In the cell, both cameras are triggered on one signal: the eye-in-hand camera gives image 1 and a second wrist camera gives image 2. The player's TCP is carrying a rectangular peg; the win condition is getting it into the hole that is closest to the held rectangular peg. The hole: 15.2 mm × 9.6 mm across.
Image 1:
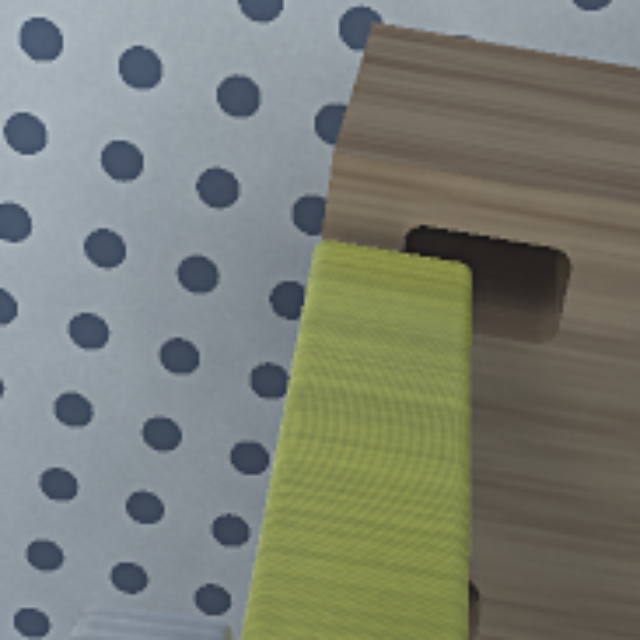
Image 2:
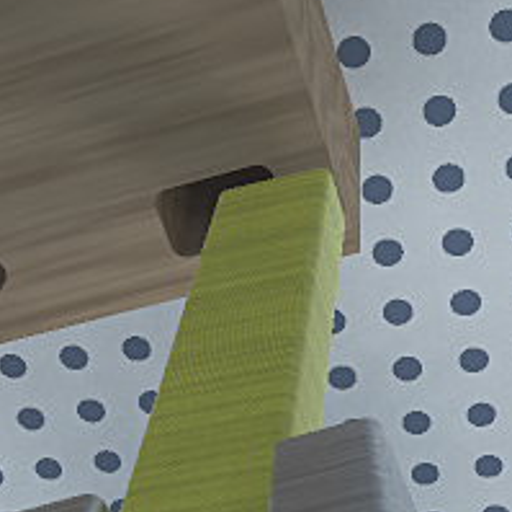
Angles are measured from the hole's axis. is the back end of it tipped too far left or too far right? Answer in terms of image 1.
right
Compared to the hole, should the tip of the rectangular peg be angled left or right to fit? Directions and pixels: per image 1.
Right.
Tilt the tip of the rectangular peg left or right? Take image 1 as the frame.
Right
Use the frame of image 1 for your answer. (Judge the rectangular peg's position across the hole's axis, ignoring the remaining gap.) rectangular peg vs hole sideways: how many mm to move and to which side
8 mm, right
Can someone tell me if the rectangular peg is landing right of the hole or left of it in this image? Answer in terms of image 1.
It's landing left of it.
